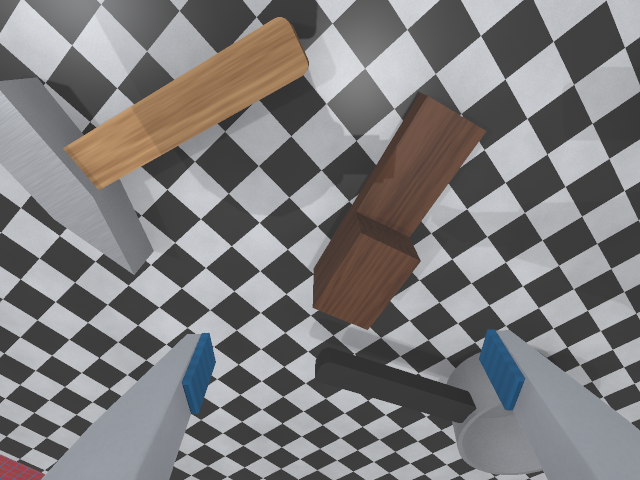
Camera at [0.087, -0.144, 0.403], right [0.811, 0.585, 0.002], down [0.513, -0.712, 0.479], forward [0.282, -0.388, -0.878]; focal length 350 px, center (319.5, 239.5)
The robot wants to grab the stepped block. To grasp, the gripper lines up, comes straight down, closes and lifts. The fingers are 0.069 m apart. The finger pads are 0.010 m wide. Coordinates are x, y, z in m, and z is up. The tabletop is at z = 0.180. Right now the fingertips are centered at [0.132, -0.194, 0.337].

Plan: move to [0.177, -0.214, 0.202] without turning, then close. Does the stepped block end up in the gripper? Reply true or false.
true
